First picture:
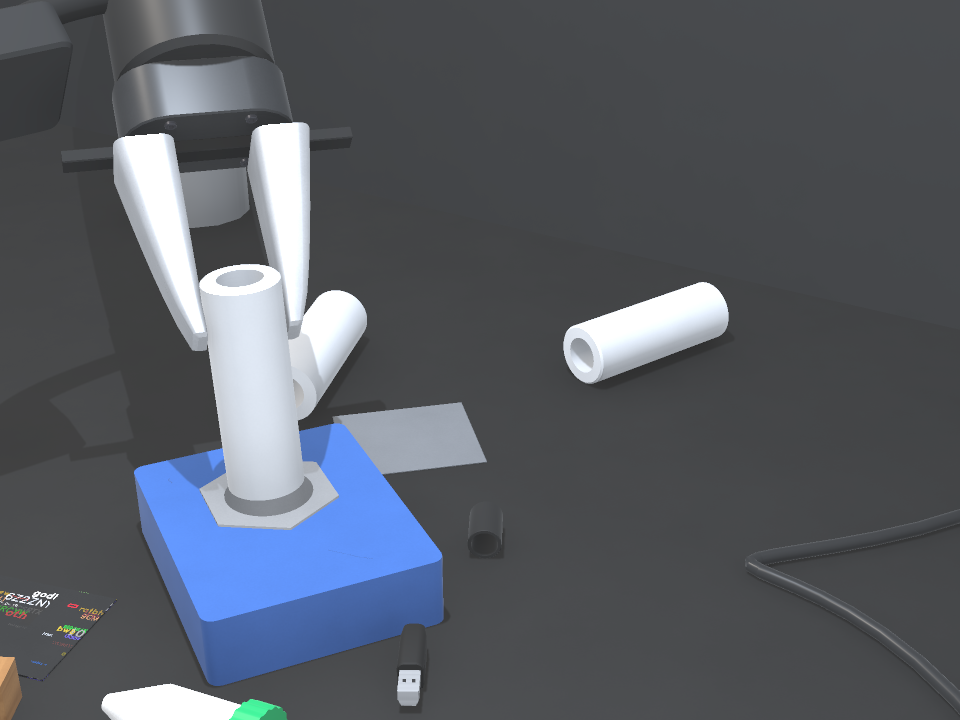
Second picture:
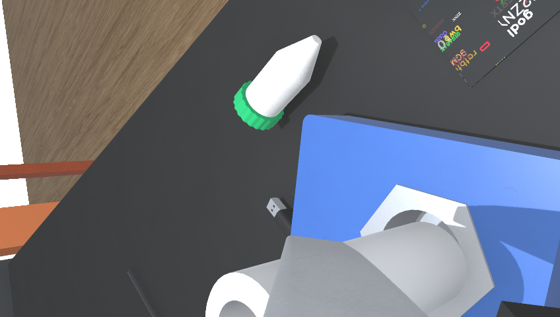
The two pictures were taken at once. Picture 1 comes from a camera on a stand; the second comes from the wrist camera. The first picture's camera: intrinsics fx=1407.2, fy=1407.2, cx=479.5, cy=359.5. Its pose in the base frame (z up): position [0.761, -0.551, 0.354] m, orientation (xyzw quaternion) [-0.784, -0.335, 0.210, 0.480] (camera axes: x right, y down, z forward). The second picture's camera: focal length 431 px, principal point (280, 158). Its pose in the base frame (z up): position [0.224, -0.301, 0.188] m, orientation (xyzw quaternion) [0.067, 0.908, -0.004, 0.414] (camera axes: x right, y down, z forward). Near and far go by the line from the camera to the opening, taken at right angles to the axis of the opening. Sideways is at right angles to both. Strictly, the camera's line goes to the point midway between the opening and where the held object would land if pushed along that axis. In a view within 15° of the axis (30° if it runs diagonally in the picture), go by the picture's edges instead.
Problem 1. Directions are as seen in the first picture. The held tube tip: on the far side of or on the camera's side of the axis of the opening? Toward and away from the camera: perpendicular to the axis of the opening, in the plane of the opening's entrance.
far side

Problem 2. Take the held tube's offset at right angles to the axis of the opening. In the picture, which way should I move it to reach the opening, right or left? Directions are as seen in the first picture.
right

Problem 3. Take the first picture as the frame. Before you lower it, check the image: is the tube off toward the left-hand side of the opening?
Yes

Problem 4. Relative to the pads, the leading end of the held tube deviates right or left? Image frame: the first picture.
right

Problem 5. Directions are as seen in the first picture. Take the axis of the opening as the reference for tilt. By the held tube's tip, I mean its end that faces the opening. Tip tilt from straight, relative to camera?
2.4° toward the camera.

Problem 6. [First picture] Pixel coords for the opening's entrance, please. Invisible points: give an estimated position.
(268, 492)

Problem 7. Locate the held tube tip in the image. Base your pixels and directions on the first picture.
(266, 481)

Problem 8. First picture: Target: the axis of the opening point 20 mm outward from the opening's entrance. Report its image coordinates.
(265, 451)

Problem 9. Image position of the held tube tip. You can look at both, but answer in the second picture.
(425, 262)

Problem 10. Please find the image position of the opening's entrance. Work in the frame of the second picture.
(418, 255)

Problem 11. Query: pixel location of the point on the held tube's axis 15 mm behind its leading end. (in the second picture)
(405, 270)

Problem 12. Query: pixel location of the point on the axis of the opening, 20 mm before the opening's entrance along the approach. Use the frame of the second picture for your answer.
(389, 266)

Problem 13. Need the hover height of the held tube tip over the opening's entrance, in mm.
3

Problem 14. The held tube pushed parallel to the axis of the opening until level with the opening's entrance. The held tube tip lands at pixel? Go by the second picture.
(428, 261)

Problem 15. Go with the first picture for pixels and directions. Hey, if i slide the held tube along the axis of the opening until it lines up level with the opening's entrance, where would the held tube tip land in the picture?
(266, 486)
